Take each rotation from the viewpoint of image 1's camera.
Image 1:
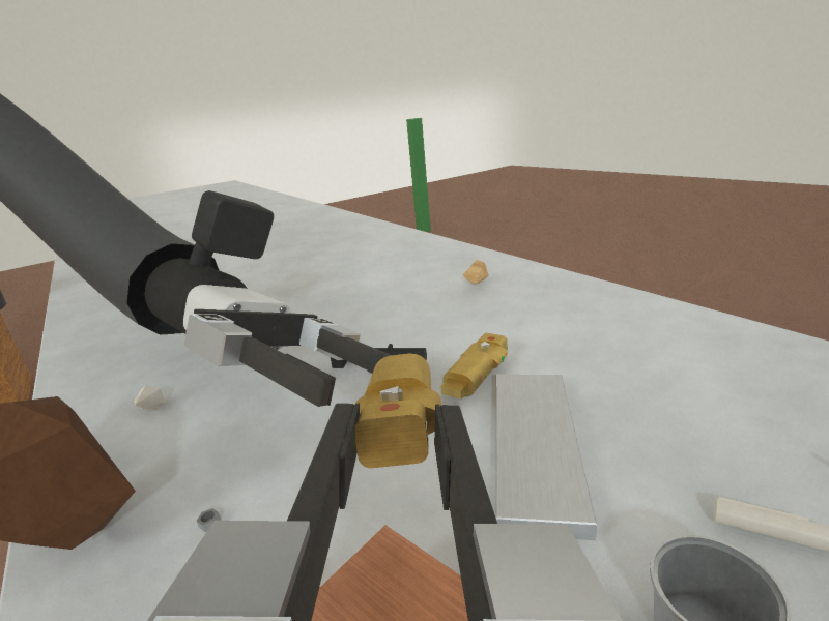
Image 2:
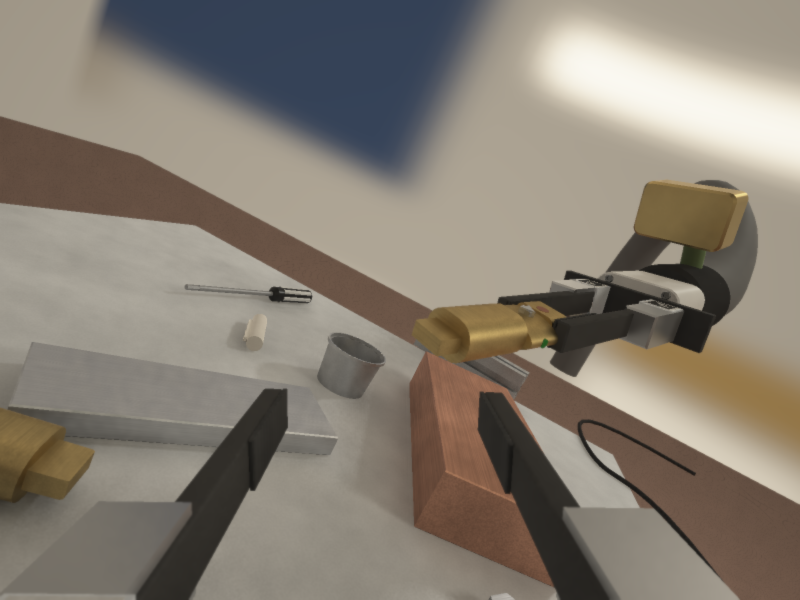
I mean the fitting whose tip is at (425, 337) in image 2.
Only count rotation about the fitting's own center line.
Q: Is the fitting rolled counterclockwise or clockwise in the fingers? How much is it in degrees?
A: Counterclockwise, 8.2°
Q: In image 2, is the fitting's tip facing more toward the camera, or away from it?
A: Toward
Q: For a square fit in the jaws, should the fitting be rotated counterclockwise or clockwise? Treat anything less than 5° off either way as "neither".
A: Clockwise
